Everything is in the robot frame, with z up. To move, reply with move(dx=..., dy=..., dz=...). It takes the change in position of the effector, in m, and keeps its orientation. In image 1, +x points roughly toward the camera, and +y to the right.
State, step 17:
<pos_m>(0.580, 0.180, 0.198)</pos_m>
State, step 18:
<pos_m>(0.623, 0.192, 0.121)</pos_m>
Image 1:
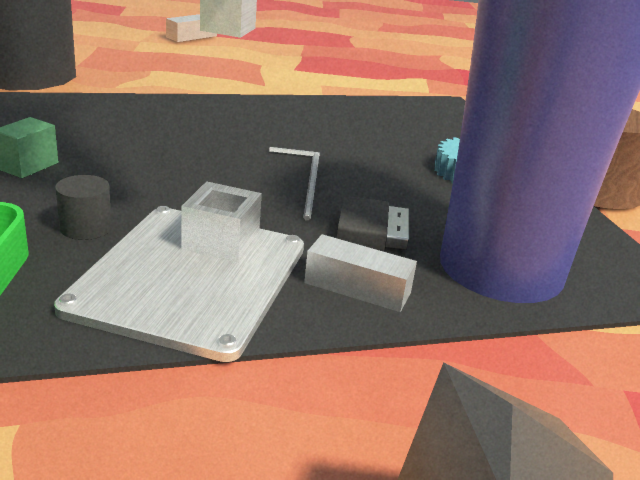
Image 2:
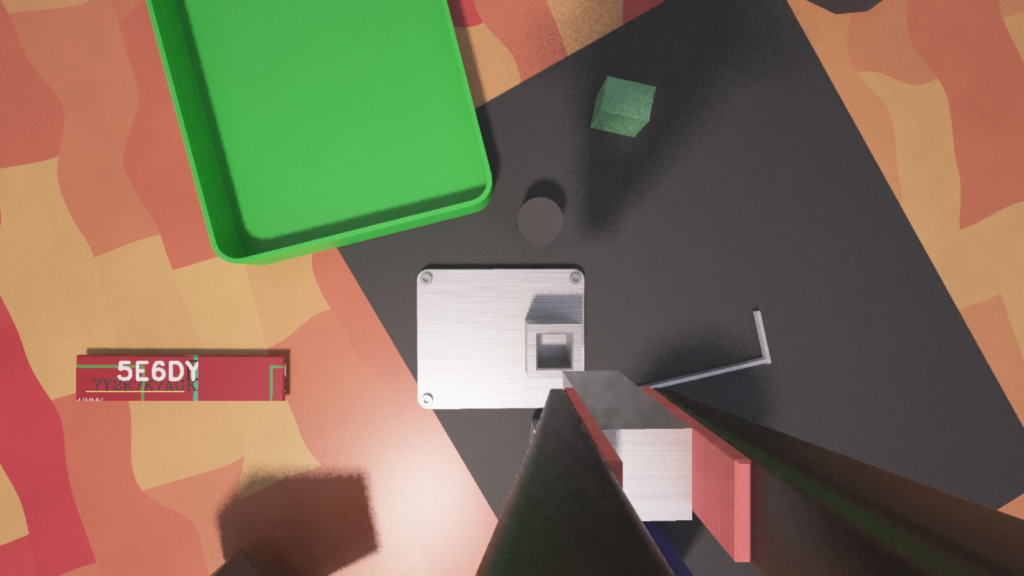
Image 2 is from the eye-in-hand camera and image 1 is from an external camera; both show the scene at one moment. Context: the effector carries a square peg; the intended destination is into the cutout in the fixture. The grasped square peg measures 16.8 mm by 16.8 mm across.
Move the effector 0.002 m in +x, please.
move(dx=0.002, dy=0.000, dz=0.000)
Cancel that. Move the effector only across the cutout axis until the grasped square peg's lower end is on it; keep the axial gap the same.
move(dx=0.000, dy=0.000, dz=0.000)
